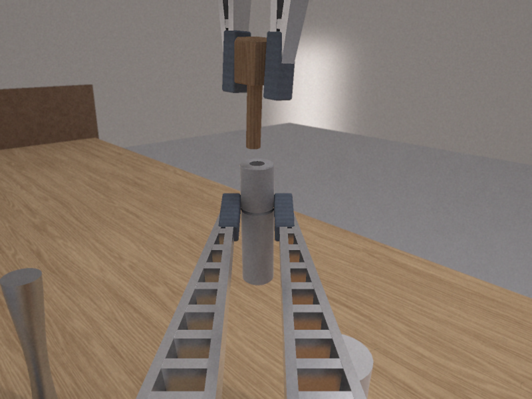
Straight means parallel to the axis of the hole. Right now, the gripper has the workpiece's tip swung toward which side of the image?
Left

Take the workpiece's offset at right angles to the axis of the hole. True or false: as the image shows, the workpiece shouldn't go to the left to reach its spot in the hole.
True

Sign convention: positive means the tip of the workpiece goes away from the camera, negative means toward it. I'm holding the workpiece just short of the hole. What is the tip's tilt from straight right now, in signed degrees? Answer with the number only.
4

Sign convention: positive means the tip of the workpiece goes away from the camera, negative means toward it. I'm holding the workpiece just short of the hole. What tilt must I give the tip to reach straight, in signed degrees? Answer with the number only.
-4

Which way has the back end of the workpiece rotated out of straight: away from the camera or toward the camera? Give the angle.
Toward the camera, 4°

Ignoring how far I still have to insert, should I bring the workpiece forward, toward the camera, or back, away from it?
I should bring it back.
